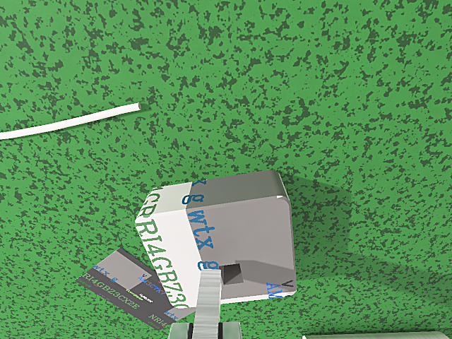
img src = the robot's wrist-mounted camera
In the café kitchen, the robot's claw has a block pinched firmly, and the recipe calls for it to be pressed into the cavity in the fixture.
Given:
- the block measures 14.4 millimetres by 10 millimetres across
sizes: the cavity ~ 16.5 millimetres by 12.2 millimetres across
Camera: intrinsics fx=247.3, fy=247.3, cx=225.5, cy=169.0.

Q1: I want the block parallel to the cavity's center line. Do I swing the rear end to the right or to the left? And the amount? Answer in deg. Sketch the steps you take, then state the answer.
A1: Tip at (211, 277)
20 mm back along its center line: (208, 315)
If it were straight, that would be at (209, 315)
The difference has a component of 0.9 px to the left
At about 2.2 px/mm, that's 0.9 / 2.2 = 0.4 mm
Its rear end leans asin(0.4 / 20) = 1° that way, so its tip points to the right
So: right, 1°
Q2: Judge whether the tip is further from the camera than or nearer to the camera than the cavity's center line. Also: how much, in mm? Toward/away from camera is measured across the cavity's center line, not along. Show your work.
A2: Tip at (211, 277), cavity at (231, 274)
Gap along the axis ≈ 10.3 mm
Pushed straight in, it lands at (212, 261)
Its miss has a component of 12.3 px nearer to the camera
Scale that way ≈ 1.21 px/mm
Offset = 12.3 / 1.21 = 10.2 mm
So: nearer, 10.2 mm
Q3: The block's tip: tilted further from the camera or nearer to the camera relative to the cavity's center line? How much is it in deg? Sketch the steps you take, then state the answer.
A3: If it were straight, the block would be seen about 52° from end-on
It's seen about 52° from end-on
Its rear end leans 52 - 52 = 0°
So: 0°
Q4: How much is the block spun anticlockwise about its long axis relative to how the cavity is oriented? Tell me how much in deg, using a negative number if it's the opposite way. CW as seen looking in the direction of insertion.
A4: -10
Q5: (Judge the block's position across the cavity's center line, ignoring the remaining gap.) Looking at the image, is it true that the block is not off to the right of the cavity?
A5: Yes
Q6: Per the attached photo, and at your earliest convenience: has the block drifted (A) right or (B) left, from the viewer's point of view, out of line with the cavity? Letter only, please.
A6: B
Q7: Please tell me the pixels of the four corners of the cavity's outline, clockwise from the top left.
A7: (218, 266), (239, 263), (243, 282), (223, 284)
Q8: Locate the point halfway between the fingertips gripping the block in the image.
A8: (206, 331)
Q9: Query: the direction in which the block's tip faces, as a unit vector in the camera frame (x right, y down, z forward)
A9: [0.02, -0.48, 0.88]
